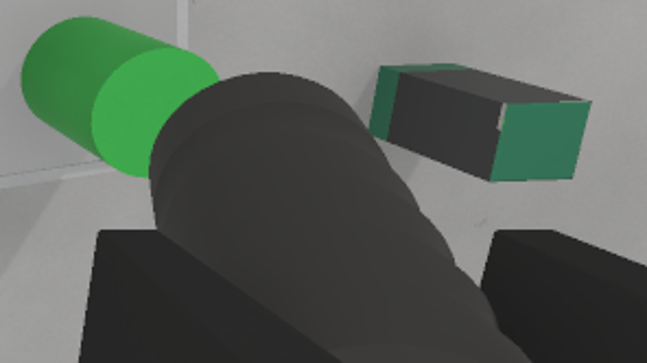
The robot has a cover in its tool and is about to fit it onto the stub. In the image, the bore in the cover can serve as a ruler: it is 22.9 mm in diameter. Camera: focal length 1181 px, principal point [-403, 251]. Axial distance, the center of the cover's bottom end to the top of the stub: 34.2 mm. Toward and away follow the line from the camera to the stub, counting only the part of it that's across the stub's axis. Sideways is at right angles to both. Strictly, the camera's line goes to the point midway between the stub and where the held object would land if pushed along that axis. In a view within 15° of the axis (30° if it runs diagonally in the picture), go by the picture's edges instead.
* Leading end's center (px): [255, 167]
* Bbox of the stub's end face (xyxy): [91, 48, 224, 177]
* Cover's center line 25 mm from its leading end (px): [281, 232]
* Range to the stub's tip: 21.8 cm
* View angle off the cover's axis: 20°
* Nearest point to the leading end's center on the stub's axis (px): [268, 170]
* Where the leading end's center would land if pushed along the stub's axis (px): [147, 111]
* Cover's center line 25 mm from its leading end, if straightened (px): [366, 224]
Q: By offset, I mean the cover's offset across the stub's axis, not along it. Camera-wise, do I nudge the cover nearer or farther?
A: farther
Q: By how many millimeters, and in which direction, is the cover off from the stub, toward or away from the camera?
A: 1.9 mm toward the camera
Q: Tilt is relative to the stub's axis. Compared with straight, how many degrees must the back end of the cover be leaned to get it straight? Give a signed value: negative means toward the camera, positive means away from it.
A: +17°
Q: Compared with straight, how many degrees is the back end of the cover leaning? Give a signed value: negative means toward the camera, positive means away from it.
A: -17°
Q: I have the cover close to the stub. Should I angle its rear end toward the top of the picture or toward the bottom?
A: Top
